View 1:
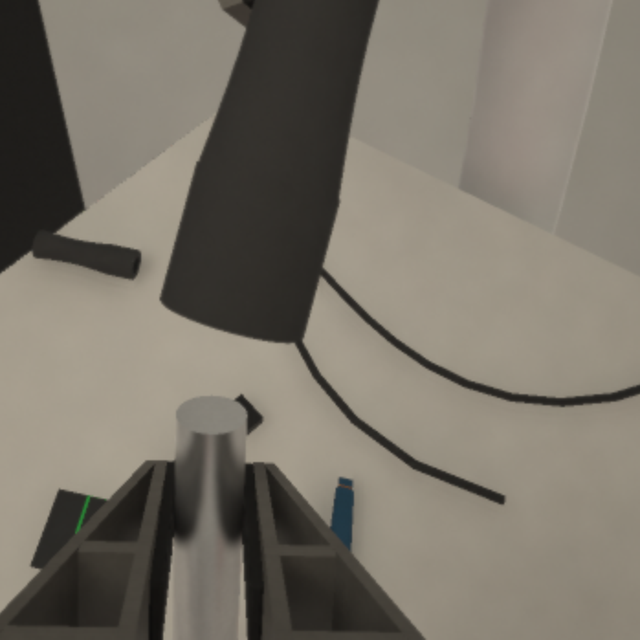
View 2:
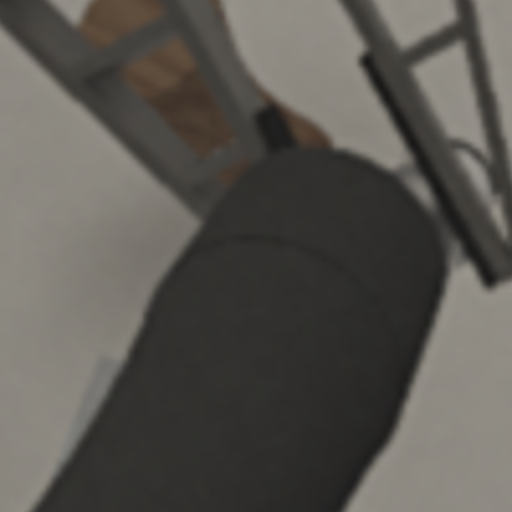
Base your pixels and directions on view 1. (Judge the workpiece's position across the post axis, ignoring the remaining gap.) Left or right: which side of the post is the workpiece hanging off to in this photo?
right
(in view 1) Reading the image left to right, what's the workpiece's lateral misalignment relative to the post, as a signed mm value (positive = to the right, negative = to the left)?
+2.1 mm
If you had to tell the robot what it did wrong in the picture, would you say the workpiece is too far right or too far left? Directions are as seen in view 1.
I'd say it's too far right.
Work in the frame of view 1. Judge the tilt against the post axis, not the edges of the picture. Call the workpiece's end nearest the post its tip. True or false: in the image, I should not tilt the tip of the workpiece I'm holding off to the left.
True
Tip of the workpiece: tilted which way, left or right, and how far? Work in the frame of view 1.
13° to the left
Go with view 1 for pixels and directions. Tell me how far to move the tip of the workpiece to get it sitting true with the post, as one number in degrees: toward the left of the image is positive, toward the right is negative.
-13°
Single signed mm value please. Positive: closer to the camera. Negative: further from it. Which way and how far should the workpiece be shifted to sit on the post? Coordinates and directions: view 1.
-3.8
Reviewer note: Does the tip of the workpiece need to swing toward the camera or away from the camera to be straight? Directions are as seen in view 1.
The tip needs to swing 12° away from the camera.
